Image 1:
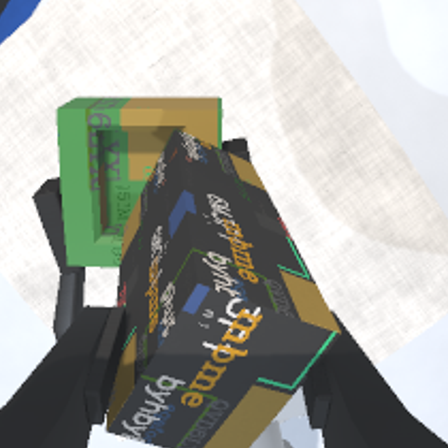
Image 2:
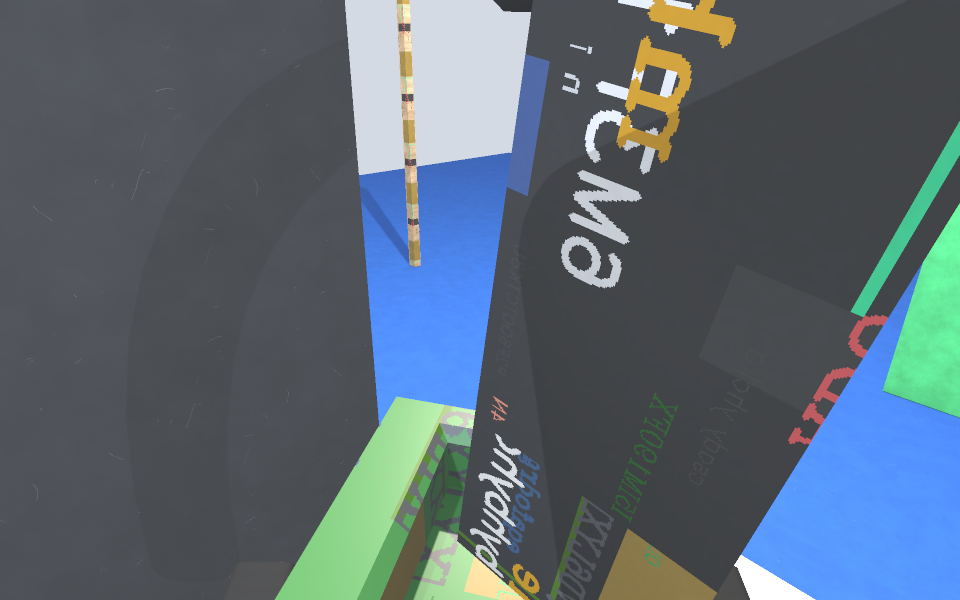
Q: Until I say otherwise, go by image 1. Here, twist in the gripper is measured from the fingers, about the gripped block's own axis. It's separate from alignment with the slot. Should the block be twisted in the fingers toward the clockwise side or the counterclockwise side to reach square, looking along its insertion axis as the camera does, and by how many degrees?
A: the counterclockwise side, 26.7 degrees

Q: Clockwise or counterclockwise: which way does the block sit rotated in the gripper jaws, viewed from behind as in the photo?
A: Clockwise

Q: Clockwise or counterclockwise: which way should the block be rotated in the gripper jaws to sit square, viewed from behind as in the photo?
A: Counterclockwise

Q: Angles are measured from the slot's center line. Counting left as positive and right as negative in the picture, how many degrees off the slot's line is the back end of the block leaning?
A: -7.4°

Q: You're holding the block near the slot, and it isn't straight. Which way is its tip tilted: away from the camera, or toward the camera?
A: toward

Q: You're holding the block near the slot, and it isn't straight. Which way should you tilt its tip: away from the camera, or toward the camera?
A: away

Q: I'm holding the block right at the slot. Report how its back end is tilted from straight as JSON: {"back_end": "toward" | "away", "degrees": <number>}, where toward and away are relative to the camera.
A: {"back_end": "away", "degrees": 1.8}

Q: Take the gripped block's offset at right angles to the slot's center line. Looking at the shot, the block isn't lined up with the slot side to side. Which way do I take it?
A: Left

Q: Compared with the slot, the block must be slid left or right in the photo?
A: Left

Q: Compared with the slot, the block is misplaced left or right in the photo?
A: Right

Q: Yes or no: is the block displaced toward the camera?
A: Yes

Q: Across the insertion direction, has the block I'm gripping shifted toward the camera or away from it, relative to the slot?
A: It has shifted toward the camera.

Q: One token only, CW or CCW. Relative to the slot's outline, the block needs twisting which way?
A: CCW

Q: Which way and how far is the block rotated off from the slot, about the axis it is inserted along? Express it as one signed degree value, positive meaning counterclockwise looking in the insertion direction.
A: -26.5°
